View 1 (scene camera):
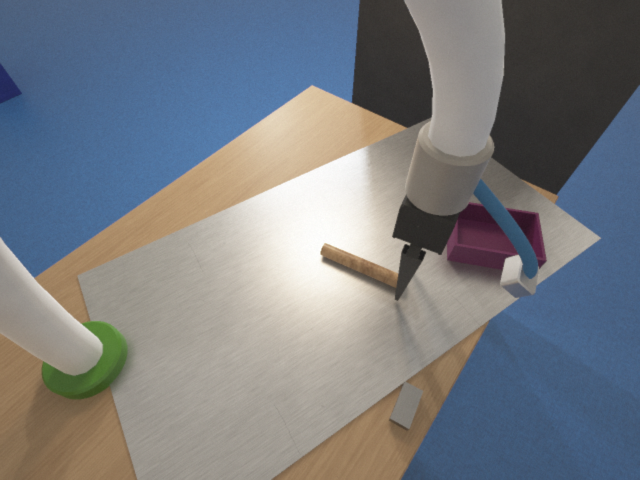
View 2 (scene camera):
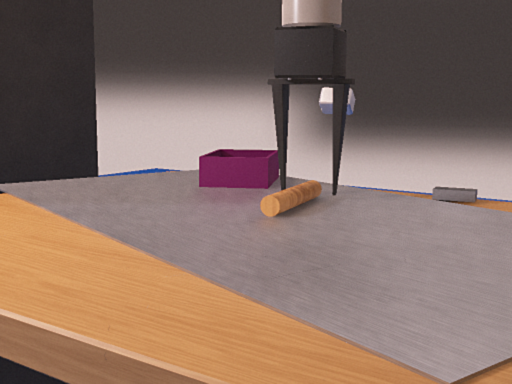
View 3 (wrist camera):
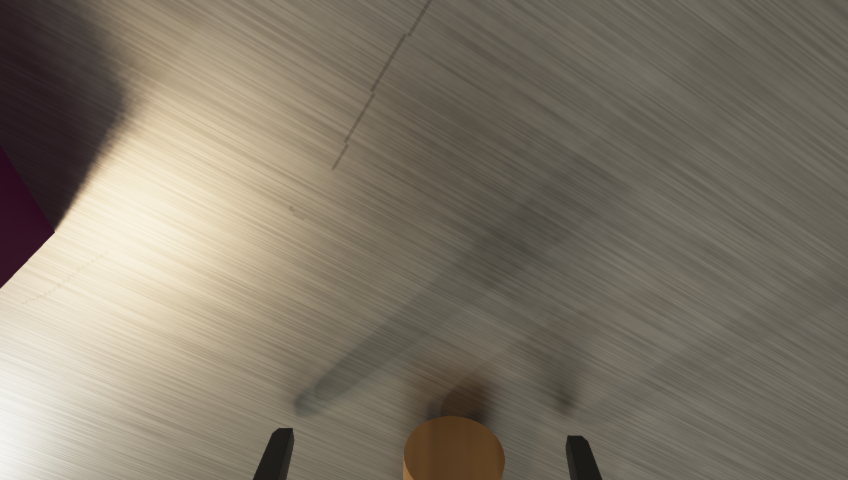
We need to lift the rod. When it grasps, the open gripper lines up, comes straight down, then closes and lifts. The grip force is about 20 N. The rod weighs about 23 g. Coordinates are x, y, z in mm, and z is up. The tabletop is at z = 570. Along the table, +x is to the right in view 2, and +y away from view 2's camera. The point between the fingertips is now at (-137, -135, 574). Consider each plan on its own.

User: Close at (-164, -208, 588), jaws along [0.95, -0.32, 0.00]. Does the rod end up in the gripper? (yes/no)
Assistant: no

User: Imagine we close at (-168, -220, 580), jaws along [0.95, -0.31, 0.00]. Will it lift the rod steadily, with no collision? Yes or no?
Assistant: Yes

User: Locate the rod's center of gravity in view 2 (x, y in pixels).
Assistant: (293, 196)

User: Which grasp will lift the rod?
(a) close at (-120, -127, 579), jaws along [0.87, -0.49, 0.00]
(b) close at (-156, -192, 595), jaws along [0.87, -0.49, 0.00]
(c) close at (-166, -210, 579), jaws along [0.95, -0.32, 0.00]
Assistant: (c)

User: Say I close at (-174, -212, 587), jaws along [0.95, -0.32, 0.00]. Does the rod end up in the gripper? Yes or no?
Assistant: No

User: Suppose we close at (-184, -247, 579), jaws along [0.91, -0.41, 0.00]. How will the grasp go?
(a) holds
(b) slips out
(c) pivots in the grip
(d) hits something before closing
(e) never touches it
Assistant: a

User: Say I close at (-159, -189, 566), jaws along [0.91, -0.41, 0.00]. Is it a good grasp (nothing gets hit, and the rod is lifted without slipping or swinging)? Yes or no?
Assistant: No

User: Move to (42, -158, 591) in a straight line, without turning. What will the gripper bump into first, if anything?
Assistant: Nothing
